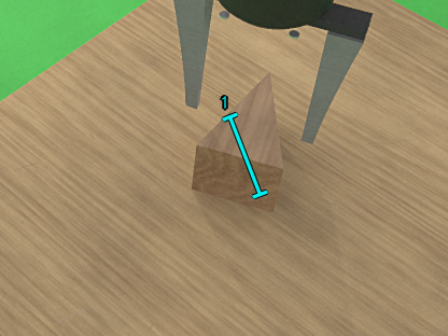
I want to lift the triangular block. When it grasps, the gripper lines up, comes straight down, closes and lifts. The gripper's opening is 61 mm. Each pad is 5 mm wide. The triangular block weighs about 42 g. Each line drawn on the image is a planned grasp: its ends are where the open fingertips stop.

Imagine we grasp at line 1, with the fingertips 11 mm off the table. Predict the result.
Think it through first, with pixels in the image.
Open fingertips: [230, 117] and [260, 194]
Way in: a finger hits the triangular block at [263, 163].
Answer: A finger hits the triangular block on the way in.
